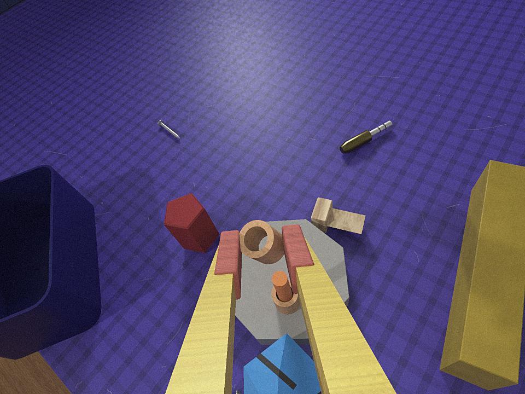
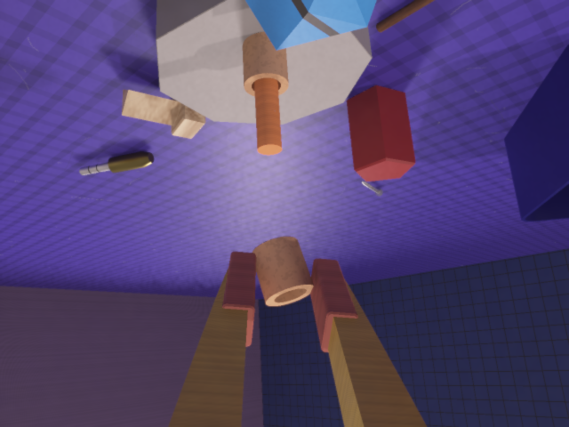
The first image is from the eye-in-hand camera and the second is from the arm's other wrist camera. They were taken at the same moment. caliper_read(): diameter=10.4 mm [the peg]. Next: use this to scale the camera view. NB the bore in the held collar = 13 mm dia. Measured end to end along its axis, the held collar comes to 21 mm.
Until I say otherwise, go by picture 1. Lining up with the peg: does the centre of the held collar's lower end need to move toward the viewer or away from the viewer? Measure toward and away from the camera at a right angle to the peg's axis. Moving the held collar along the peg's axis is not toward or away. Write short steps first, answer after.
Picture 1: leading end at (269, 246), peg at (279, 278)
Picture 2: leading end at (274, 247), peg at (269, 149)
Let g be the gap along the axis, d the offset away from picture 1's camera, and s the offset to the right in picture 1
s ≈ 0.5 mm
In picture 1 it looks 18.0 mm out along the axis: 0.36 g + 0.93 d = 18.0
In picture 2 it looks 38.8 mm out along the axis: 0.91 g + 0.41 d + 0.04 s = 38.8
Solving: g = 41.1 mm, d = 3.5 mm
Final answer: toward

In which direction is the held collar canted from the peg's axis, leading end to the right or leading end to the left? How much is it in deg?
15° right

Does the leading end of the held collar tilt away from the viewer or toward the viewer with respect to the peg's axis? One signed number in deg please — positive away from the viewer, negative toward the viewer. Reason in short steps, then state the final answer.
Leading end at (269, 246)
20 mm back along its center line: (255, 238)
If it were straight, that would be at (263, 229)
The difference has a component of 5.2 px toward the viewer
At about 1.73 px/mm, that's 5.2 / 1.73 = 3.0 mm
Its tail end leans asin(3.0 / 20) = 9° that way, so its leading end points away from the viewer
Final answer: 9
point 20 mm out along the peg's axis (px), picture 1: (275, 266)
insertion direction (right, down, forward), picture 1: [0.16, 0.55, 0.82]
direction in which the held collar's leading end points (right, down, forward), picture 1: [0.36, 0.33, 0.87]
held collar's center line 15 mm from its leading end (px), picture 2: (285, 282)
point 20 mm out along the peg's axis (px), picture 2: (272, 195)
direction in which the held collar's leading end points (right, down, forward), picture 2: [-0.30, -0.85, 0.44]
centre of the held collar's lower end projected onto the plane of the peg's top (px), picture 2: (269, 153)
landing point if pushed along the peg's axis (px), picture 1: (278, 273)
